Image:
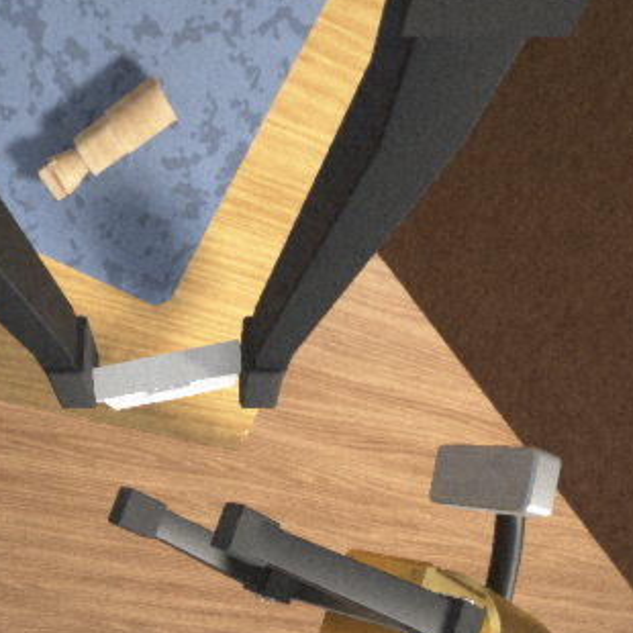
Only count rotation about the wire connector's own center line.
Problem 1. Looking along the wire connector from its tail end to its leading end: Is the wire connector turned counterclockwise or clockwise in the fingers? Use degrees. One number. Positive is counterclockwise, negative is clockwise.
+11
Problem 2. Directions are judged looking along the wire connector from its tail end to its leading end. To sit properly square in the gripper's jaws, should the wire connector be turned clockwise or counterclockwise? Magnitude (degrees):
Clockwise, 11°
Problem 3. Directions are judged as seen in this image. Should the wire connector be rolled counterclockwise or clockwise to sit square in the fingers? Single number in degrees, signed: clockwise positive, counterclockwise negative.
+11
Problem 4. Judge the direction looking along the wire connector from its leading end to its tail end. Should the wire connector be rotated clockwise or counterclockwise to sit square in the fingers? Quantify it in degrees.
Counterclockwise, 11°
